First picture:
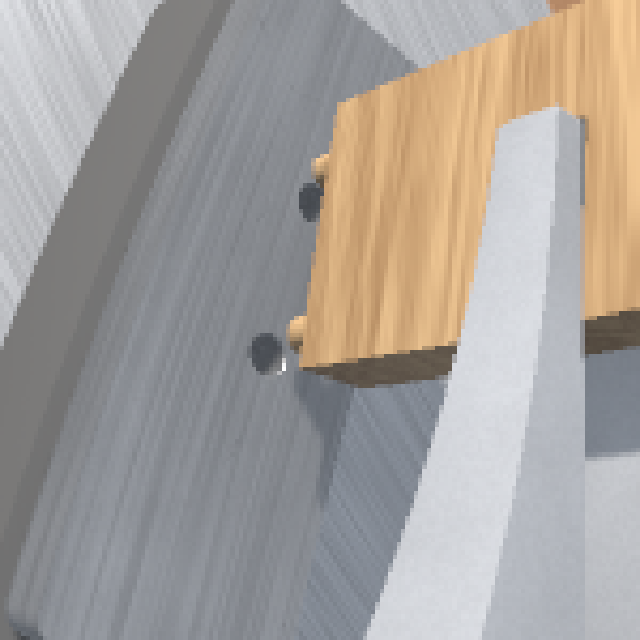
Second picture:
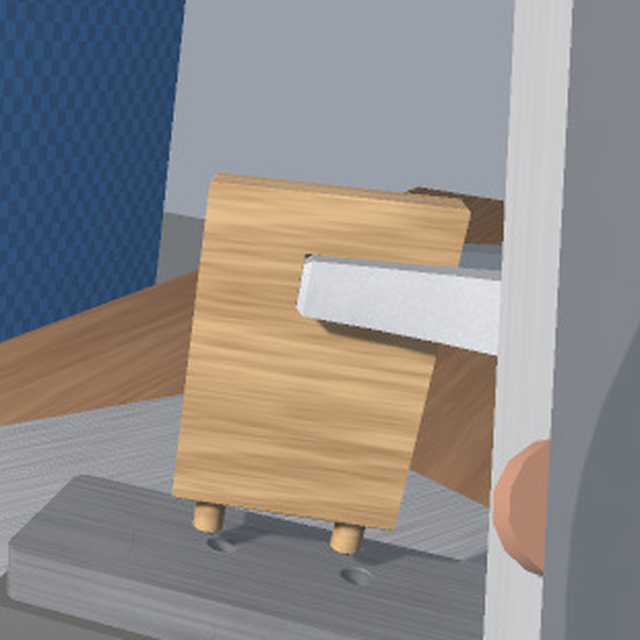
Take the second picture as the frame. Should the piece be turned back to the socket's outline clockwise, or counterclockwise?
clockwise
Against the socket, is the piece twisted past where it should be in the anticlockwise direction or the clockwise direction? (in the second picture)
anticlockwise
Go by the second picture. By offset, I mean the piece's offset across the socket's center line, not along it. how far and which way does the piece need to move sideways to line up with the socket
4 mm right
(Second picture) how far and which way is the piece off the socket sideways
4 mm left
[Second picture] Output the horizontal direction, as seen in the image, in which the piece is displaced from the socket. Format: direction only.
left
